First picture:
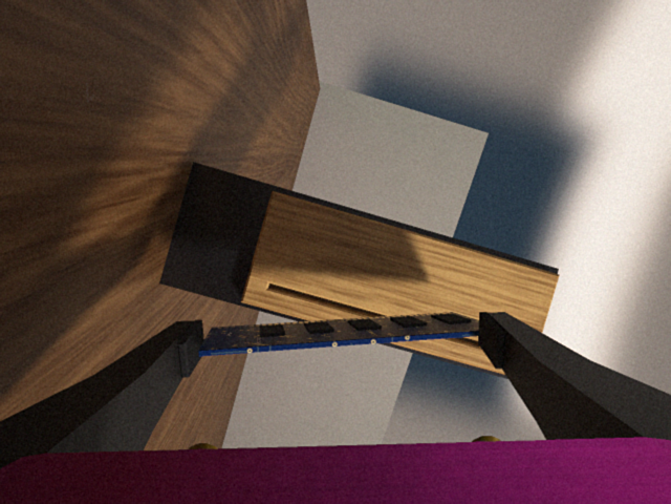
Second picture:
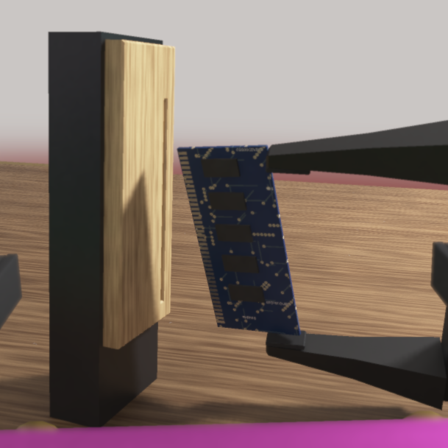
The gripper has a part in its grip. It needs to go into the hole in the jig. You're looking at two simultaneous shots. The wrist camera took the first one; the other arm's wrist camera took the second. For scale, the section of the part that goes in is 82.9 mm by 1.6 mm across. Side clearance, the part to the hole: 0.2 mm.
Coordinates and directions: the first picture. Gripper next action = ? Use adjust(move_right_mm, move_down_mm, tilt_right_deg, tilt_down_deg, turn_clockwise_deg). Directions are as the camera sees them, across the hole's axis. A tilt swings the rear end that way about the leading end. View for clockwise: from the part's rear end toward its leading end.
adjust(15.8, 0.8, -6, 2, 18)
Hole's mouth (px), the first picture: (377, 316)
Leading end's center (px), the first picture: (336, 321)
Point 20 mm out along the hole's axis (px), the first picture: (385, 326)
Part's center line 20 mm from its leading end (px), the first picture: (348, 331)
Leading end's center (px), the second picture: (198, 241)
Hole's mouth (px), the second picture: (163, 202)
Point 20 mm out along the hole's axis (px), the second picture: (209, 207)
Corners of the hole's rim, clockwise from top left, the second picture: (164, 103), (166, 103), (163, 297), (161, 298)
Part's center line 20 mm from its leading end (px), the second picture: (243, 243)
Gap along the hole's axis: 14.4 mm
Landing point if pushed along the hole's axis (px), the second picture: (167, 237)
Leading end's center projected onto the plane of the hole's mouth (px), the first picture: (334, 314)
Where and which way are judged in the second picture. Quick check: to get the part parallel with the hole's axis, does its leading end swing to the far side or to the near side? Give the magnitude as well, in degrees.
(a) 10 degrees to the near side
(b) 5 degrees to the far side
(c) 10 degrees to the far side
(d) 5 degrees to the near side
d
